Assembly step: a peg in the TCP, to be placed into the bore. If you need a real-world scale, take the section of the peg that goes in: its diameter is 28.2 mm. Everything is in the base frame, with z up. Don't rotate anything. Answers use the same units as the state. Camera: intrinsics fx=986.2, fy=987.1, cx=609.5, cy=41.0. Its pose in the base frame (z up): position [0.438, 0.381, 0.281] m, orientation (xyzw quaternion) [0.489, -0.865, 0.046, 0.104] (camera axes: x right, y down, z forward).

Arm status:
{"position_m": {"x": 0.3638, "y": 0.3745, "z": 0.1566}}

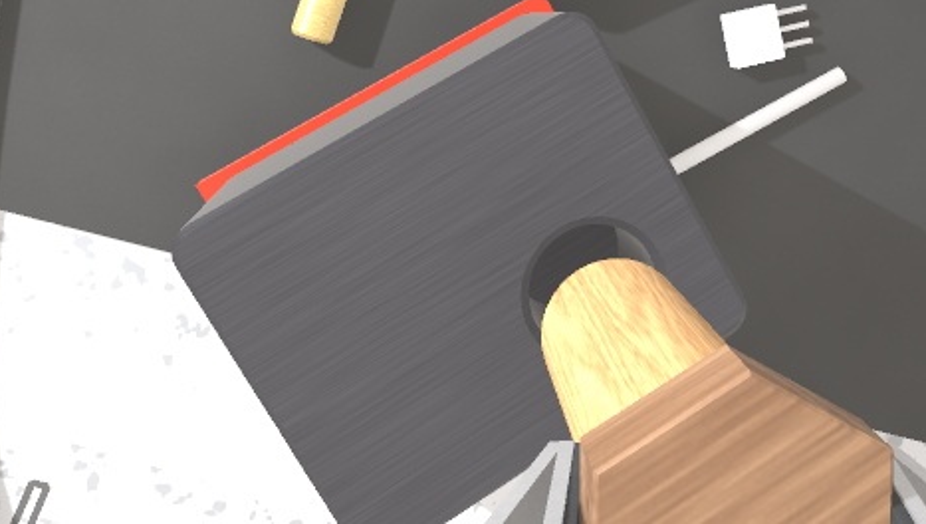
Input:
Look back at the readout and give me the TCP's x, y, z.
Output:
{"x": 0.3638, "y": 0.3745, "z": 0.1566}
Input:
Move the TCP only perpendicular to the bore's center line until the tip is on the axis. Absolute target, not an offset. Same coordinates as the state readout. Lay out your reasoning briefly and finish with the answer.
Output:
Now at {"x": 0.3638, "y": 0.3745, "z": 0.1566}
Move by {"x": -0.0012, "y": -0.0020, "z": 0.0000}
x: 0.3638 - 0.0012 = 0.3626
y: 0.3745 - 0.0020 = 0.3725
z: 0.1566 + 0.0000 = 0.1566
So: {"x": 0.3626, "y": 0.3725, "z": 0.1566}
